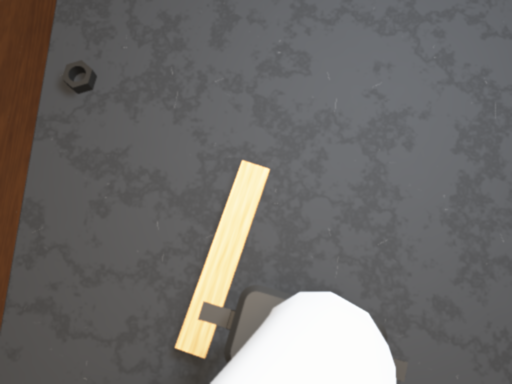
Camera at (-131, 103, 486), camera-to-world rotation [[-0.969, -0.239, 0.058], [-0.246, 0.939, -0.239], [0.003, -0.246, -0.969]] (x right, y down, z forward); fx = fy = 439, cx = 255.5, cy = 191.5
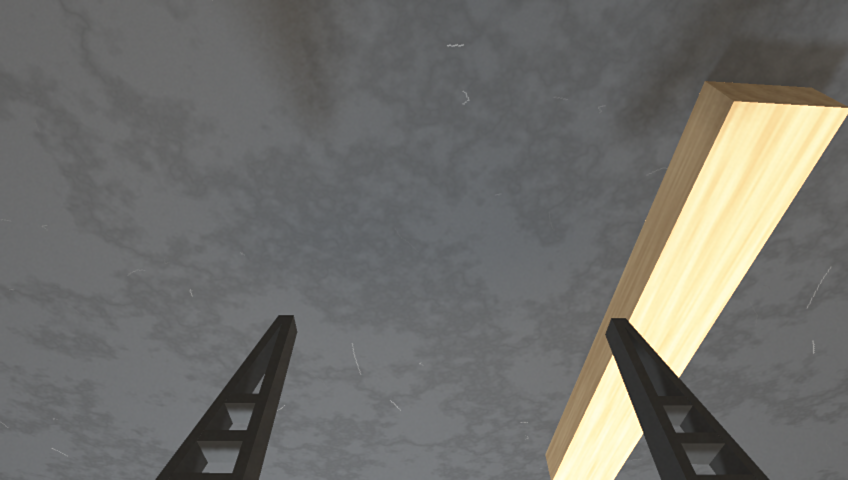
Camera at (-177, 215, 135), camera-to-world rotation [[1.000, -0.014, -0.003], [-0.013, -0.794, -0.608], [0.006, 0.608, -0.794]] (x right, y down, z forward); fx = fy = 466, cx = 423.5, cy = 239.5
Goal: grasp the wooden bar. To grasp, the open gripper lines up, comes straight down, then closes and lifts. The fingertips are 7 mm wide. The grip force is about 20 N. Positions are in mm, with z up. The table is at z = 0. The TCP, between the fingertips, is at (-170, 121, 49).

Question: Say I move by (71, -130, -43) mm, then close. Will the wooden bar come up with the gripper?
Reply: Yes.
